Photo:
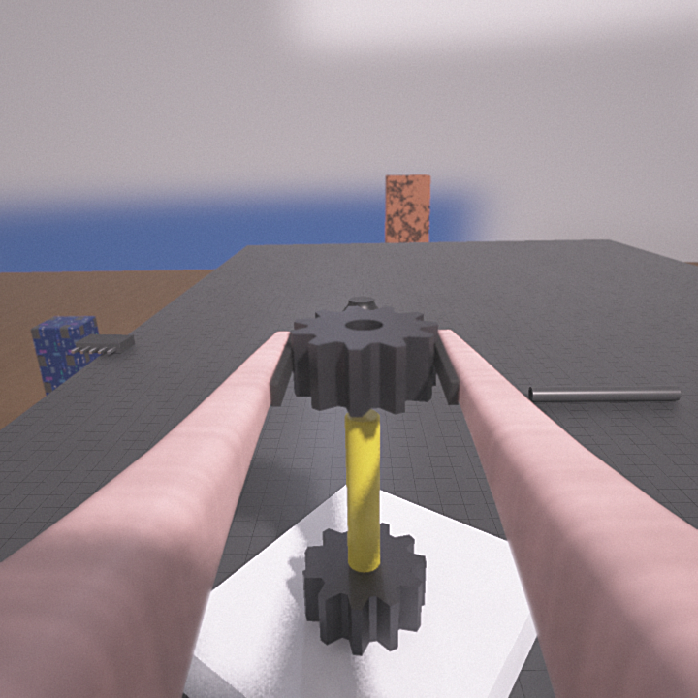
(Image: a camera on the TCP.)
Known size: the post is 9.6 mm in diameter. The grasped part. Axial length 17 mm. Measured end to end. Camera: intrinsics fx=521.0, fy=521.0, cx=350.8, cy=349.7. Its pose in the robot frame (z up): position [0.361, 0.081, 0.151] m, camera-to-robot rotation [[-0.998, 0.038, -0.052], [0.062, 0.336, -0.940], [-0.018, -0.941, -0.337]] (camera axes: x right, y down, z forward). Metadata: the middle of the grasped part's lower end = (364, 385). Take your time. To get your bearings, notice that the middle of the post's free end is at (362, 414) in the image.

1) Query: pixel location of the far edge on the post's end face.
(362, 407)
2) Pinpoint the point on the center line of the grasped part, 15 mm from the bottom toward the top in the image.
(364, 331)
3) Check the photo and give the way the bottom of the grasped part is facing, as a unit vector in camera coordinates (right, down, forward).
[0.02, 0.94, 0.34]
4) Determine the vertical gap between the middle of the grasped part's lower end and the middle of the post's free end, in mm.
8.7 mm
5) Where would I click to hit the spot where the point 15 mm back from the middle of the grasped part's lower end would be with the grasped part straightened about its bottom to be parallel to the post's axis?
(364, 331)
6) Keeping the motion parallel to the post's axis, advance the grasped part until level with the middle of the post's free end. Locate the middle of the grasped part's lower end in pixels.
(365, 414)
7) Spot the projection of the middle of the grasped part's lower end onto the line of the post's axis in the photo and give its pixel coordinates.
(361, 385)
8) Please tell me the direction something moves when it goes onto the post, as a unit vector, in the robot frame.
[0.00, 0.00, -1.00]
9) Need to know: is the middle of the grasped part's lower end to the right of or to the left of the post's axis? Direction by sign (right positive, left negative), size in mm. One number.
0.7
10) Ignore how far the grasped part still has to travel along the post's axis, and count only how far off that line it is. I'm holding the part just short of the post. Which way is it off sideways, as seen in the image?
Right.
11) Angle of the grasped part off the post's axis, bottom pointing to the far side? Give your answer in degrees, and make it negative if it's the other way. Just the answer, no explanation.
0
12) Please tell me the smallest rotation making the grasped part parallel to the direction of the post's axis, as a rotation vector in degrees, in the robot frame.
[0, 0, 0]
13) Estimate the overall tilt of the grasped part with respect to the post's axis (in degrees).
0 deg
